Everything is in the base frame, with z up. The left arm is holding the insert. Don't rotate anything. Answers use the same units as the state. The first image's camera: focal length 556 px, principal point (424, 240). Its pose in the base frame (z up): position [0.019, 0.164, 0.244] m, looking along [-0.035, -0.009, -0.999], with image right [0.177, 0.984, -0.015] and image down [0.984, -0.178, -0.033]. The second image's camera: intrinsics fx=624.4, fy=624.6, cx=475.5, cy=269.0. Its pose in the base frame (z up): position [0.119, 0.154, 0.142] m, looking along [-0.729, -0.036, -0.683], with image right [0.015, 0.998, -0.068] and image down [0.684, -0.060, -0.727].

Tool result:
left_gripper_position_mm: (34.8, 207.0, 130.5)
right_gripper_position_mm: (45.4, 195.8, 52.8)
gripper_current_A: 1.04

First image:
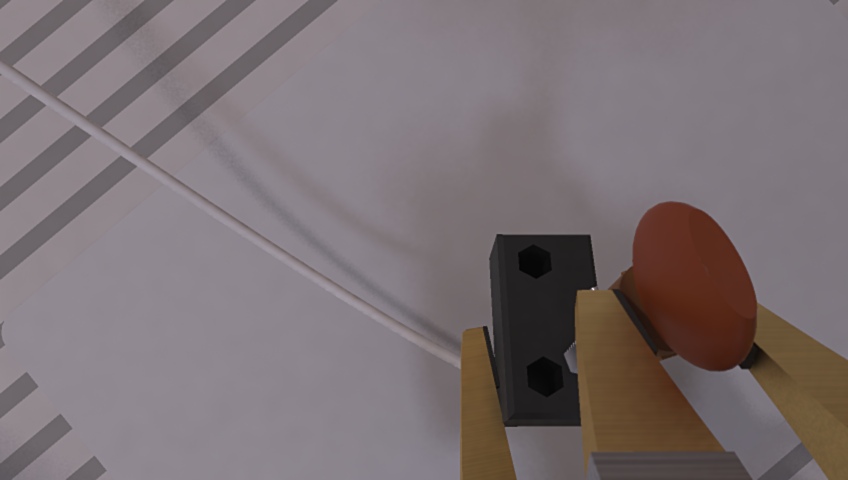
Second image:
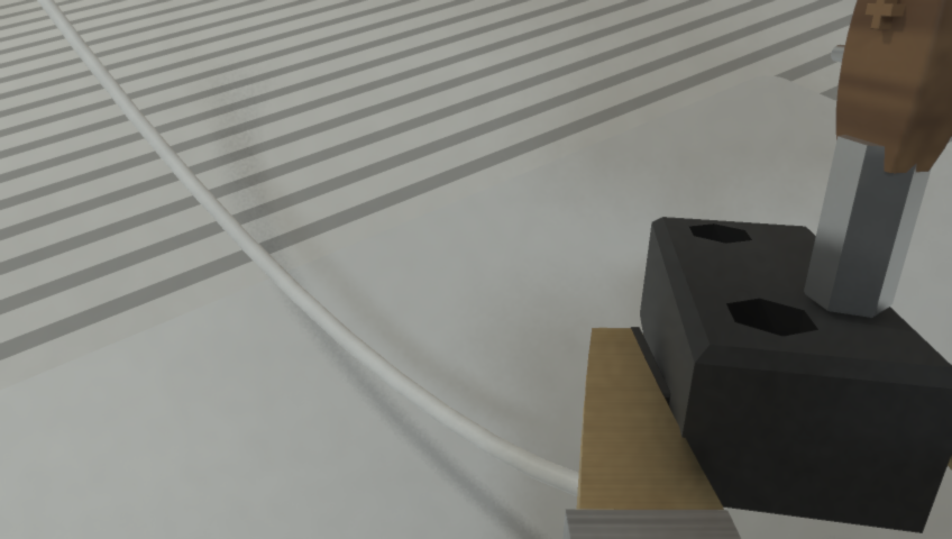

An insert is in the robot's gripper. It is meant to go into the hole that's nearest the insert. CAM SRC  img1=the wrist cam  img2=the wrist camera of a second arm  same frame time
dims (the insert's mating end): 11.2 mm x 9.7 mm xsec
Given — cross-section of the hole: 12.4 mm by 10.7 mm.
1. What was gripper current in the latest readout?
1.04 A
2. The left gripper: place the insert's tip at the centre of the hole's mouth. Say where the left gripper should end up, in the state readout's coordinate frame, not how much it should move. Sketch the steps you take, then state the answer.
Now at (34.8, 207.0, 130.5)
Move by (3.1, -12.2, 1.1)
x: 34.8 + 3.1 = 37.9
y: 207.0 - 12.2 = 194.8
z: 130.5 + 1.1 = 131.6
Final answer: (37.9, 194.8, 131.6)
